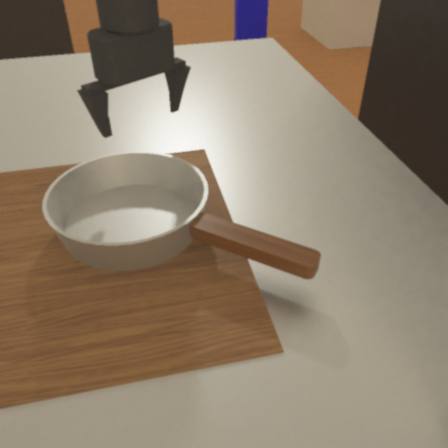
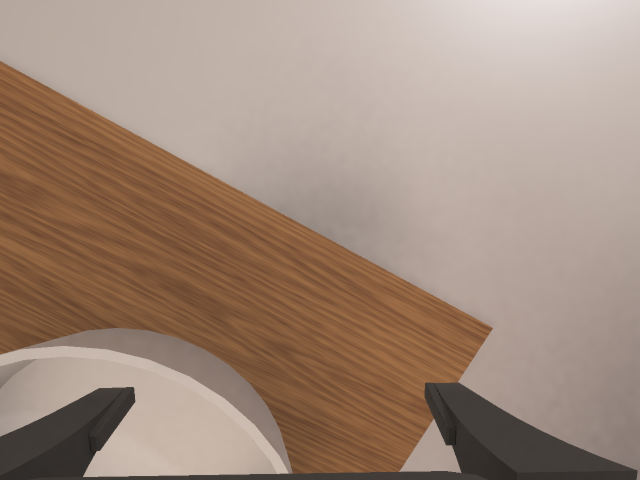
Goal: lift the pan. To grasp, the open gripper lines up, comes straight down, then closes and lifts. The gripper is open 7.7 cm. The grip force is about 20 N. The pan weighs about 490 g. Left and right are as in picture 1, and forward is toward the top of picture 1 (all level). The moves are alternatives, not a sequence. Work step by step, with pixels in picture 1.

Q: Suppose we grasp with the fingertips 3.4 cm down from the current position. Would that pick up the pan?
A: Open fingertips: (116, 163) and (173, 139)
Their height above the table: 2.4 cm
Way in: a finger hits the pan at (115, 153).
Answer: No

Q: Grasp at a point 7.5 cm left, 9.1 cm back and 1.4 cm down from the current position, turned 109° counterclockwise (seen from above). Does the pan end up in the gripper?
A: Open fingertips: (22, 171) and (81, 193)
Their height above the table: 4.4 cm
Way in: clear.
Between the pads: nothing. They close 0.6 cm short of it.
Answer: No
